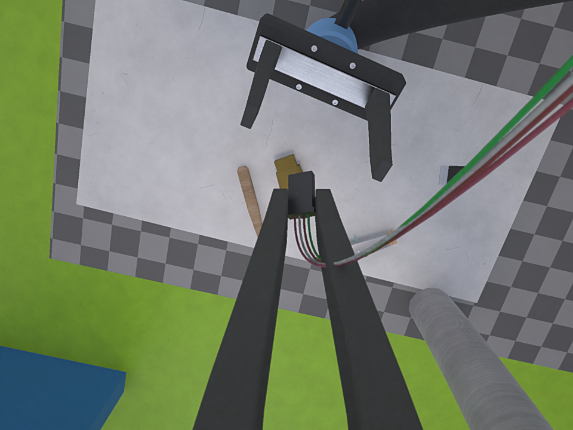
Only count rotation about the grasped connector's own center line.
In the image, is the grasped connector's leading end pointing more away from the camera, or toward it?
away

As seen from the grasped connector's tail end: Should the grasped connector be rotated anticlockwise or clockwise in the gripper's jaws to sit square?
clockwise
